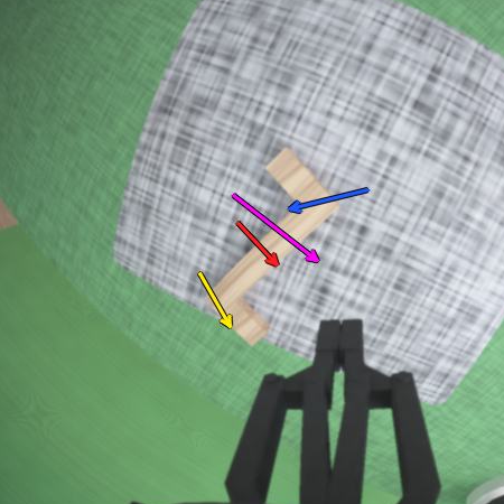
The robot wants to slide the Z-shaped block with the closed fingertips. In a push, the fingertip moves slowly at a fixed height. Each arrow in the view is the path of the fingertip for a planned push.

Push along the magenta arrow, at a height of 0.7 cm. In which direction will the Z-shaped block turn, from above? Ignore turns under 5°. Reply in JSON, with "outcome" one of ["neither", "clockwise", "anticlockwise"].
{"outcome": "clockwise"}
